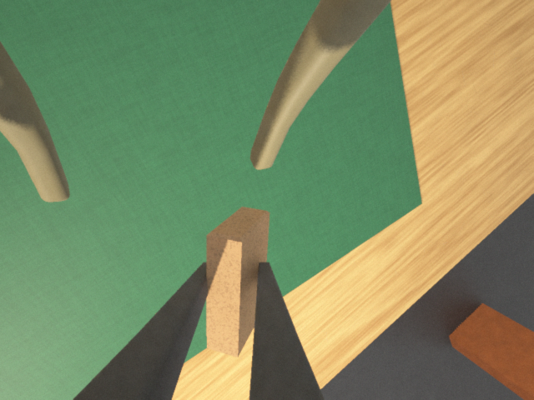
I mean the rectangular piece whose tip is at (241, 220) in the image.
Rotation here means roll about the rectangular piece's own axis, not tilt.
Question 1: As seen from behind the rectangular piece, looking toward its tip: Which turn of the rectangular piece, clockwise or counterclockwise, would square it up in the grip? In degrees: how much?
Clockwise, 18°
